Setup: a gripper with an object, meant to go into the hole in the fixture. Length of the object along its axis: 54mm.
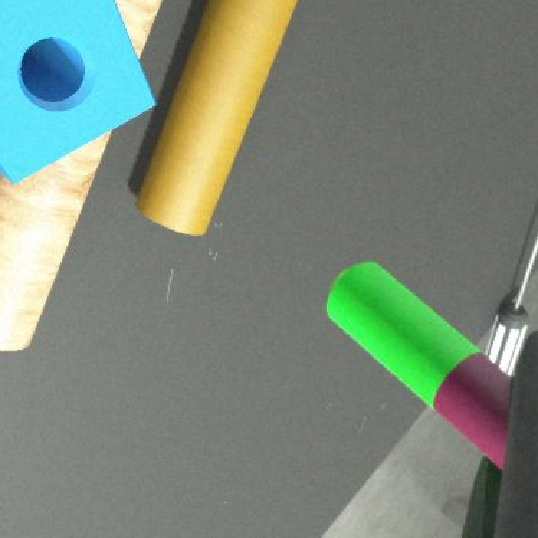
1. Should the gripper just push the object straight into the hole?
Not yet. Swing the object's back end 4.3° up in the image, pivoting on its tip. Then push it straight in.
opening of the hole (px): [58, 73]
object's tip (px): [347, 285]
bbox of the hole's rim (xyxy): [25, 41, 89, 104]
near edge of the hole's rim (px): [31, 54]
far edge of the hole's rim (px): [83, 92]
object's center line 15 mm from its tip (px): [435, 361]
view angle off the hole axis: 38.3°
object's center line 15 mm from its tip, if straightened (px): [443, 354]
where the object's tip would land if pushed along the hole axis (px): [58, 74]
